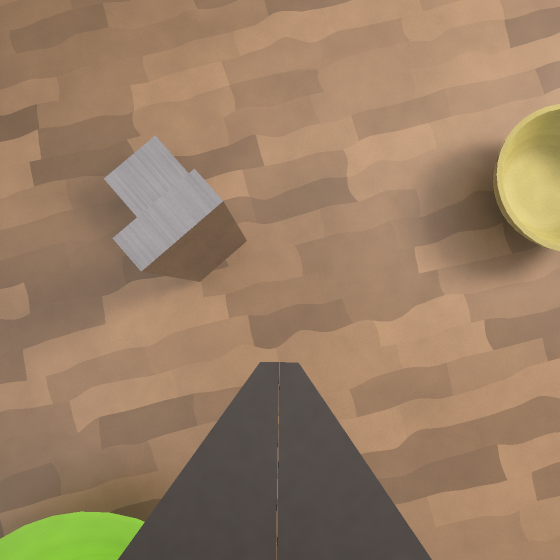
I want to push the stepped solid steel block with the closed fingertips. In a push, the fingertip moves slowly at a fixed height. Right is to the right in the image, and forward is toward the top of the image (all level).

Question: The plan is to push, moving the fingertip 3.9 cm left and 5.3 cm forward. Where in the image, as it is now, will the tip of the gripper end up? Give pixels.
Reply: (177, 233)

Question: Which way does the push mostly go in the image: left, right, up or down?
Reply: up

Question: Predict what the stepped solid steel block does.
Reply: It slides along with almost no turn.

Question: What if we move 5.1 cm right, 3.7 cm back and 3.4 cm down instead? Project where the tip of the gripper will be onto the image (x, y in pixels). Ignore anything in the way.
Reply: (384, 431)

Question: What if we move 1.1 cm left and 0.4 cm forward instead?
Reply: (249, 362)
